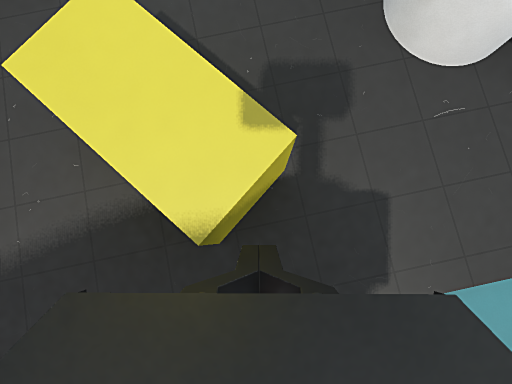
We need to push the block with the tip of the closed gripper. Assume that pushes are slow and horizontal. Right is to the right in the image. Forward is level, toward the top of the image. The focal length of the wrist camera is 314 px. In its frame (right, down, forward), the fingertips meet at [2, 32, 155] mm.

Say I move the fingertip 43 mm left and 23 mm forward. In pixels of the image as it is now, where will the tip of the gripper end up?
[174, 209]

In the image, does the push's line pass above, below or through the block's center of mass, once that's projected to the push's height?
Below it

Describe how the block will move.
It slides, and turns clockwise by about 15° (seen from above).

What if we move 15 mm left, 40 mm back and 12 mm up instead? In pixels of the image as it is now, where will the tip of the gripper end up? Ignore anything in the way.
[225, 350]

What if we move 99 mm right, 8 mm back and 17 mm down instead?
[441, 270]
